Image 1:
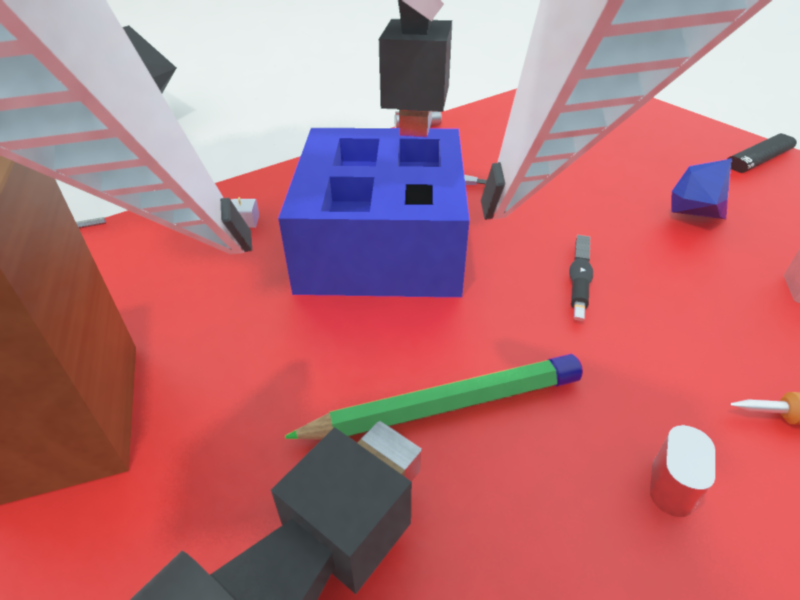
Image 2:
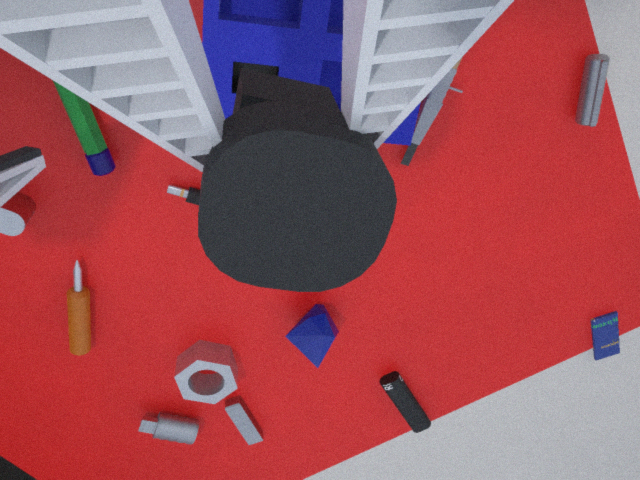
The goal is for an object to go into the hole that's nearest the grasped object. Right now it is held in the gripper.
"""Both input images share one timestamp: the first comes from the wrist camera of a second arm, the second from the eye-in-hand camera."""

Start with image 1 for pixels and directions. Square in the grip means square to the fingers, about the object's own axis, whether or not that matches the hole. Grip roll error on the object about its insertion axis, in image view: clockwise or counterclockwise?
clockwise
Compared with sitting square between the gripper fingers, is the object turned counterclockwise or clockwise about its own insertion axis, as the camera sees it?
Clockwise
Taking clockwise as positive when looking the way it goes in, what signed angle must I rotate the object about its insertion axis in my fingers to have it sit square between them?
-20°
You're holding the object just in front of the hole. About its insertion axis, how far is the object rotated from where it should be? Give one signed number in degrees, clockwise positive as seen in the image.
+7°
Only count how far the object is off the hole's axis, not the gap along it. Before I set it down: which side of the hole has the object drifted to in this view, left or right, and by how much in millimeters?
Left, 1.8 millimeters
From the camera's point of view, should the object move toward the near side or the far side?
Toward the near side.
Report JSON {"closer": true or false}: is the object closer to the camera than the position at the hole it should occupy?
{"closer": false}
